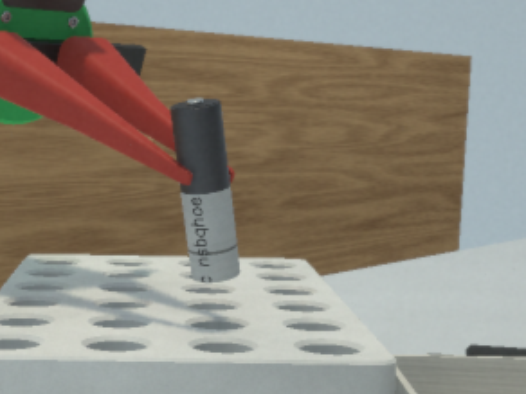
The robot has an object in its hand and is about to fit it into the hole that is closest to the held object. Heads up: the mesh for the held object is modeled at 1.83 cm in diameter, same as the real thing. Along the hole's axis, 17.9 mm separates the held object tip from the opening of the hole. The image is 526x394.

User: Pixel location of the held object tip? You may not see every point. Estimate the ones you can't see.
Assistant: [216, 275]
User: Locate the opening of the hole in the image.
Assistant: [217, 322]
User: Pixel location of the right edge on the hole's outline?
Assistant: [245, 323]
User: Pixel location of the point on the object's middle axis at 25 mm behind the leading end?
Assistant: [208, 211]
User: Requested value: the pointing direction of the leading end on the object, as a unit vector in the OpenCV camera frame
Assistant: [0.12, 0.94, 0.32]
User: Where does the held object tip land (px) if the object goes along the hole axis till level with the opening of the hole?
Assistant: [214, 322]
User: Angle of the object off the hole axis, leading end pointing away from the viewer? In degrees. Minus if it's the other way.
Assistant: 9.3
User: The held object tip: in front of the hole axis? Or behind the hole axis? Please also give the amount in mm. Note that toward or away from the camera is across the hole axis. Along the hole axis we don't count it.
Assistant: Hard to tell from this view: somewhere between 9.0 mm in front and 5.0 mm behind. A closer look or another angle would help.
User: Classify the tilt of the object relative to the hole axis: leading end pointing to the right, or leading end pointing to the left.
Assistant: right
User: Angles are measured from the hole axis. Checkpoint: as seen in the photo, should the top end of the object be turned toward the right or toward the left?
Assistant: right
